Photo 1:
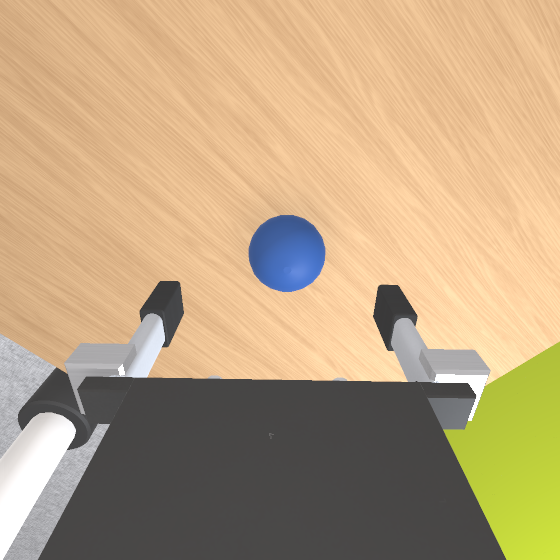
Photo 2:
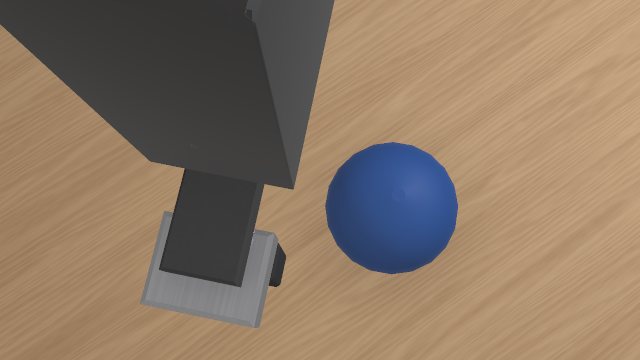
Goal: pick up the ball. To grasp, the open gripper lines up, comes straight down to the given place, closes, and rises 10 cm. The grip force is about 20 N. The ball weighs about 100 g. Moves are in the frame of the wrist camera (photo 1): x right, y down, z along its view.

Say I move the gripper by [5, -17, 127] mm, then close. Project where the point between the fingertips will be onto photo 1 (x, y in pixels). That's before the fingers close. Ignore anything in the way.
[285, 270]

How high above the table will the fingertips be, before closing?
74 mm

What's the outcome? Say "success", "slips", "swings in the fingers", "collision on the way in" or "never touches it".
never touches it

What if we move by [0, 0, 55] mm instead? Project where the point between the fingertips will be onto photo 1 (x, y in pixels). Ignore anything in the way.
[278, 294]

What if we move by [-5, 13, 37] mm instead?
[269, 319]

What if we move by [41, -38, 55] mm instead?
[347, 231]

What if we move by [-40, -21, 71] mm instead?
[216, 261]
